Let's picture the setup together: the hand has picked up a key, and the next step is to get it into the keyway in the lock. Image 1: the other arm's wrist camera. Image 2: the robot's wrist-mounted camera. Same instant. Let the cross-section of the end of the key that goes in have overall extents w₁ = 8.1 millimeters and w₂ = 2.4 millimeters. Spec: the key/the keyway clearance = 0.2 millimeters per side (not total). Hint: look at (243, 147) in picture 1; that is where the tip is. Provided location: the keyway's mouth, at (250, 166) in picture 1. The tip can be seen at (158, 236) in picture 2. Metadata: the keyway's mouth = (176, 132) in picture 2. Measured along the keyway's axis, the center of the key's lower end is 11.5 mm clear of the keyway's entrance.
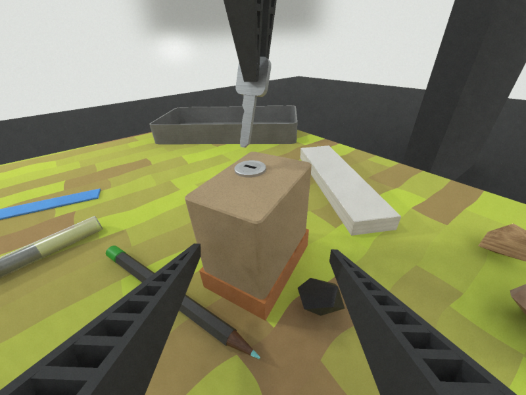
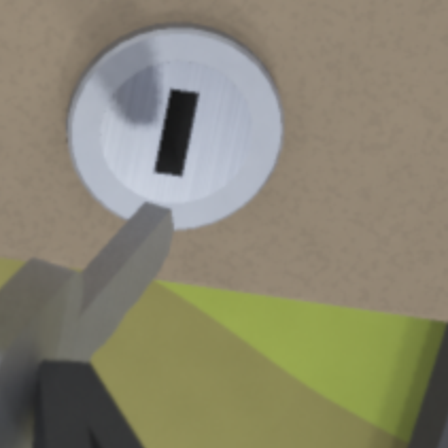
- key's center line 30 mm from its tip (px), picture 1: (250, 96)
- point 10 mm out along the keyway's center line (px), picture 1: (249, 152)
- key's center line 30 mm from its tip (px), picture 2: (46, 371)
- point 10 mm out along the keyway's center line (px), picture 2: (188, 175)
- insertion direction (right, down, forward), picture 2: [0.01, -0.29, 0.96]
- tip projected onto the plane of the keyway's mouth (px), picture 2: (147, 184)
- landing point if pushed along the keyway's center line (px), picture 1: (244, 164)
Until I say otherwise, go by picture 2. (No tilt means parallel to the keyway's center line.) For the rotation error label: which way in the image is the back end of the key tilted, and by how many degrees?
Left, 19.6°
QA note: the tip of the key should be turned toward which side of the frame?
Left
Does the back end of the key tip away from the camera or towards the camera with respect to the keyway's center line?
towards
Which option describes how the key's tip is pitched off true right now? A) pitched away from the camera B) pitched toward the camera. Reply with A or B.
A
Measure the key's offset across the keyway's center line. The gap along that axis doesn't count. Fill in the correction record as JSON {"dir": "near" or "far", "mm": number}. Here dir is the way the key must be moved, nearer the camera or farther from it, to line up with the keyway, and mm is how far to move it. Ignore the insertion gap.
{"dir": "near", "mm": 4}
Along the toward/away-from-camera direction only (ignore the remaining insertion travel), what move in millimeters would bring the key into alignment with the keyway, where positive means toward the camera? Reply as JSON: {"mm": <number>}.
{"mm": 4}
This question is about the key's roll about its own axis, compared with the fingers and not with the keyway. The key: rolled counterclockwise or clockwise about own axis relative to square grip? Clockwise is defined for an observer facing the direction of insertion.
clockwise
